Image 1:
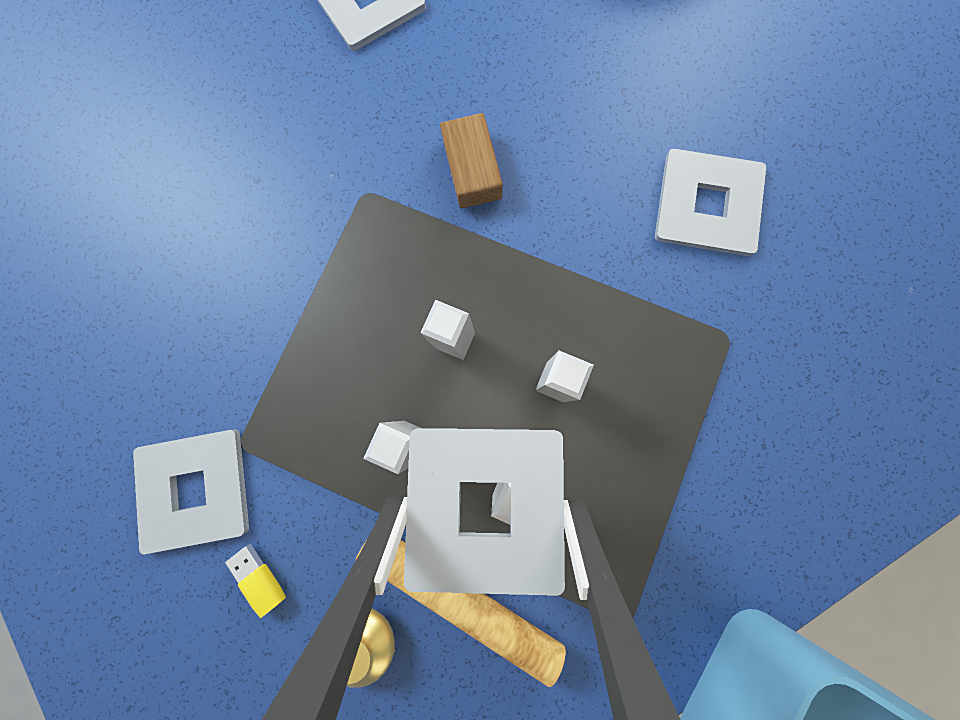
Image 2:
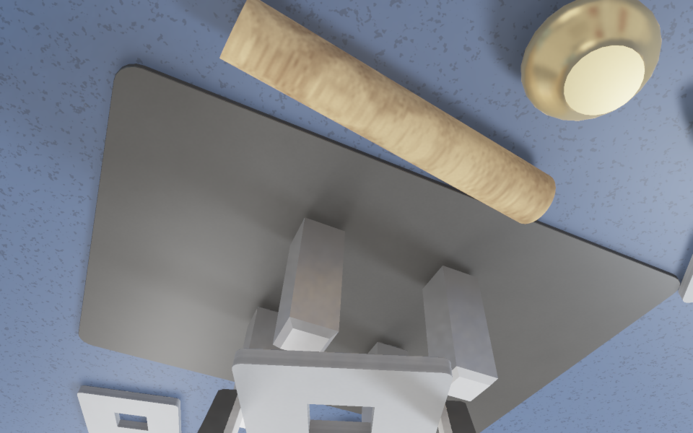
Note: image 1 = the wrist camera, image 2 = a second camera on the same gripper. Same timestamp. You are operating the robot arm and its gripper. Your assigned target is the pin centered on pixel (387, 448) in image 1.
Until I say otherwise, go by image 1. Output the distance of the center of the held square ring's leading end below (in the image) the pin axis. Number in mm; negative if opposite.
18
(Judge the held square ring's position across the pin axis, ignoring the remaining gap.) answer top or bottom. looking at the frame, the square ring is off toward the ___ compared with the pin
bottom
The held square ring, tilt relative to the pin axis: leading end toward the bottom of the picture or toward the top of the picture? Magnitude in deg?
0.1° down
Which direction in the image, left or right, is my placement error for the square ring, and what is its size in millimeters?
Right, 39 mm
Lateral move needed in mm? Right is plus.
-39 mm
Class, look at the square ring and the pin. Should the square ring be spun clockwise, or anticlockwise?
clockwise
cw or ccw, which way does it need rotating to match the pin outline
cw
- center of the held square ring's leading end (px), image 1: (485, 506)
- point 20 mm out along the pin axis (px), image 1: (371, 454)
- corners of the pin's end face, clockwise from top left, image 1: (380, 429), (406, 441), (394, 468), (368, 456)
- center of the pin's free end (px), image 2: (465, 389)
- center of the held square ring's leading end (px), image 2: (340, 405)
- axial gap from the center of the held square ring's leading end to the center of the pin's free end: 17 mm
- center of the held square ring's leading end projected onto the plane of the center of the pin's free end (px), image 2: (343, 352)
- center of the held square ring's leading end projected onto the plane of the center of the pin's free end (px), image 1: (486, 496)
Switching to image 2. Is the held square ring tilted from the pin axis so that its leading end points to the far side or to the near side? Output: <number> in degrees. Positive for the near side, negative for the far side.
0.1
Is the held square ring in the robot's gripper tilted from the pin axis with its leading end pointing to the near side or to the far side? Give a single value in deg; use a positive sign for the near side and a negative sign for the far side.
0.1
